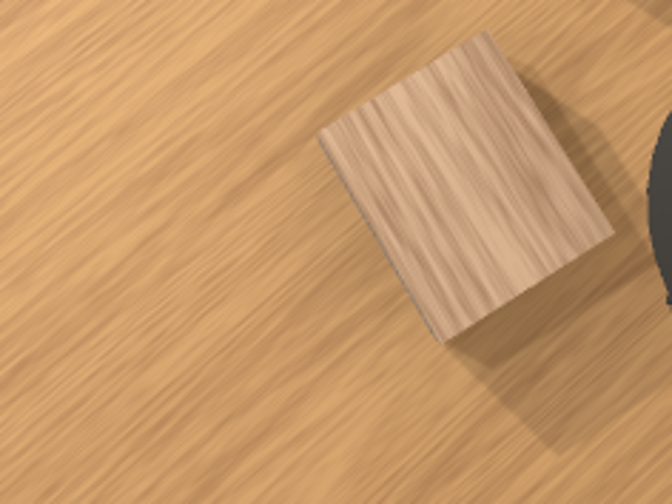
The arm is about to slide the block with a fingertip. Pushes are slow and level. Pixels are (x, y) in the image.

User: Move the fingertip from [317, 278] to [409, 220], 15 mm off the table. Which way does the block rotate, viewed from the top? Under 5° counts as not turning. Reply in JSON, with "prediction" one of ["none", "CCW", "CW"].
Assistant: {"prediction": "none"}
